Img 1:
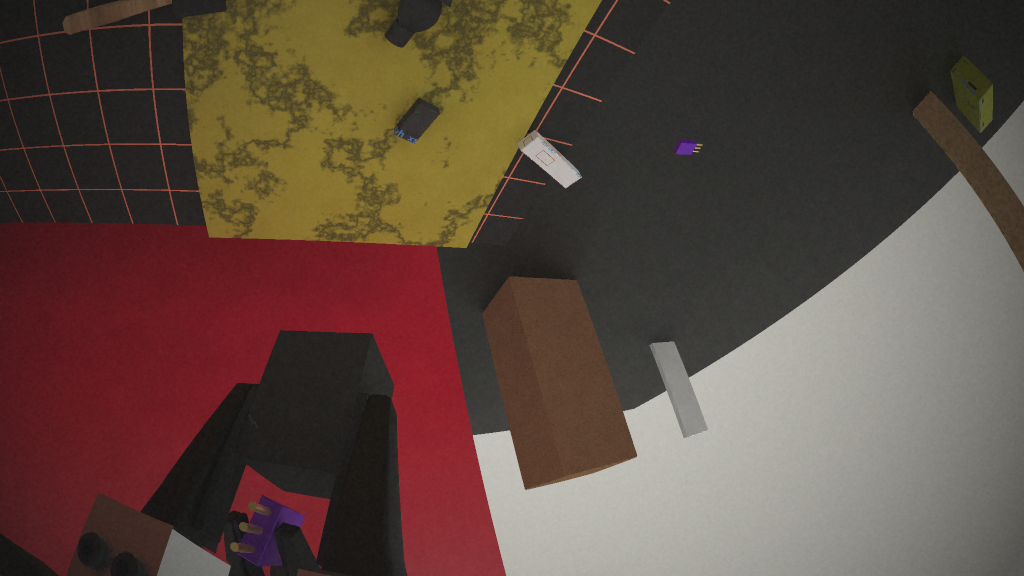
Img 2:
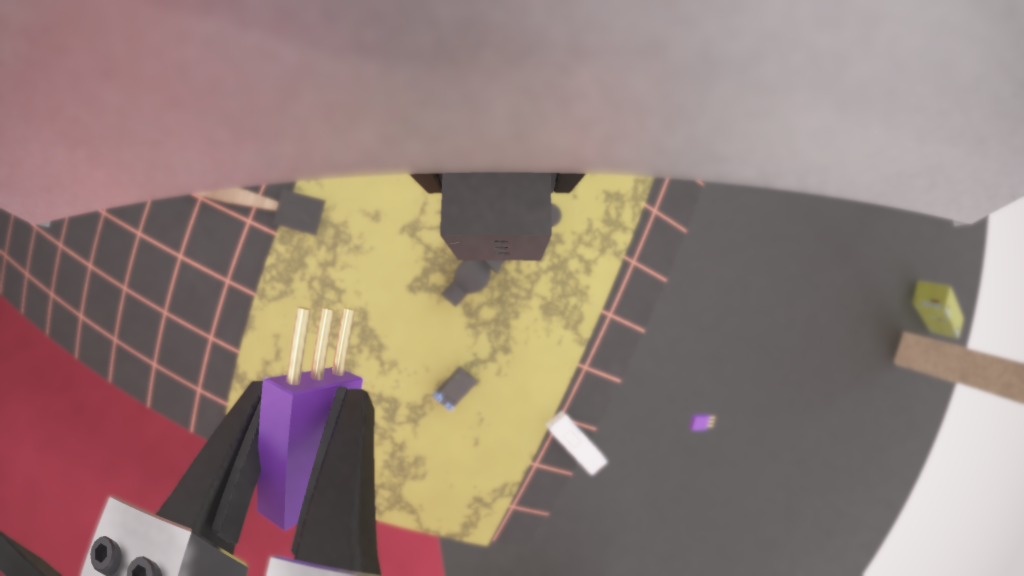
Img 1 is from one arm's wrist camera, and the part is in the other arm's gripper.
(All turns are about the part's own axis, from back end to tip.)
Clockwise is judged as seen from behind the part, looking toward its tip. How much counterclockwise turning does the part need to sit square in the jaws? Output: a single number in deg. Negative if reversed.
-15.9

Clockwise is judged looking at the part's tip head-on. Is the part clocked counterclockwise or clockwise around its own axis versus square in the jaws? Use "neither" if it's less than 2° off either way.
Clockwise
